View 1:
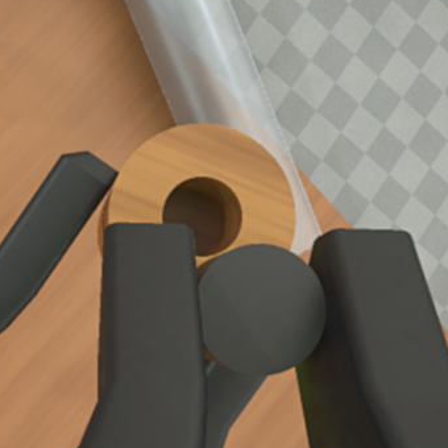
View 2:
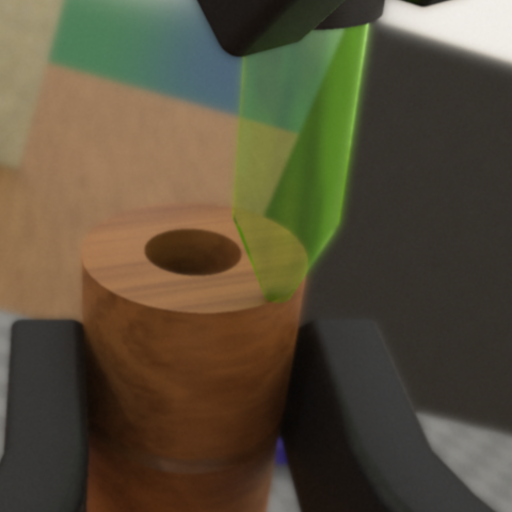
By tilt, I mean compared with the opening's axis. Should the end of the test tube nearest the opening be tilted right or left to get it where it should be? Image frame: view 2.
left
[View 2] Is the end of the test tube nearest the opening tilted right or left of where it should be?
right
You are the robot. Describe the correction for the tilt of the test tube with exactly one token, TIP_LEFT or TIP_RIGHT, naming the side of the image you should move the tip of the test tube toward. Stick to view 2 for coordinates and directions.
TIP_LEFT
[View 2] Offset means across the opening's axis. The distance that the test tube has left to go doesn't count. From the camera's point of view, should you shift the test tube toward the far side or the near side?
The far side
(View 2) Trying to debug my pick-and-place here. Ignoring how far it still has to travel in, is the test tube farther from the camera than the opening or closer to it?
Closer
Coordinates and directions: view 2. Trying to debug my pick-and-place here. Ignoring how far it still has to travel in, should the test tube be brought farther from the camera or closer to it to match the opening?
Farther
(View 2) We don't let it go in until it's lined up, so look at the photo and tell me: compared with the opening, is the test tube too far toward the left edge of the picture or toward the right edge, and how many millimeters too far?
Toward the right edge, 8 mm
